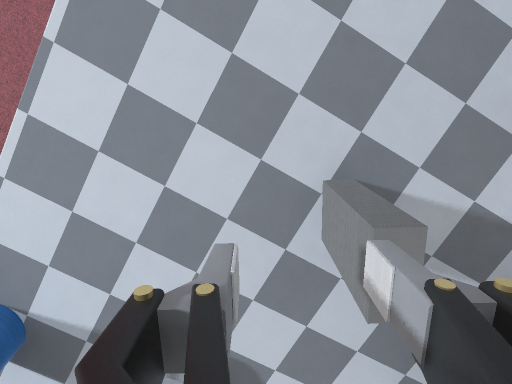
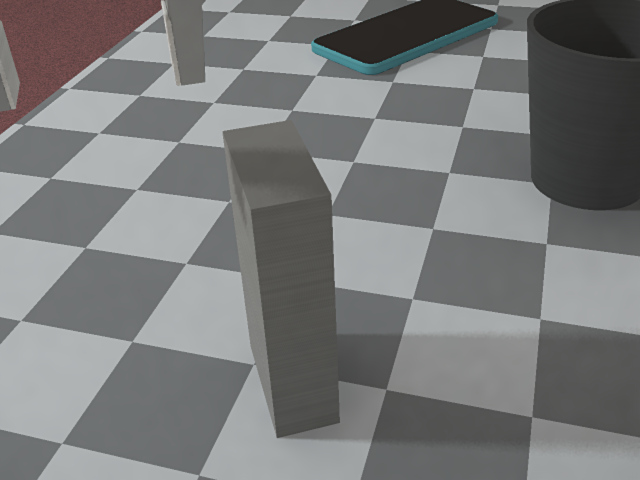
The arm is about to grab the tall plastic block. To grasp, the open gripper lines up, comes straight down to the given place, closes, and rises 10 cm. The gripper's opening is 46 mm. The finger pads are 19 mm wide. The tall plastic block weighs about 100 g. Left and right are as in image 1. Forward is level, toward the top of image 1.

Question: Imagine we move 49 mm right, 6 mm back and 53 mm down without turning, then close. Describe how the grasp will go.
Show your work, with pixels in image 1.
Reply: Open fingertips: (332, 227) and (416, 225)
Their height above the table: 70 mm
Way in: clear.
The fingers overlap it by 29 mm from their tips.
Width at the pads: 23 mm
Once gripped, the pads press on it head-on.
Weight: about 100 g
Center of mass: (359, 235), 14 mm horizontally from the middle of where it's gripped
The pads can hold that.
Answer: It's held firmly, and lifts cleanly.
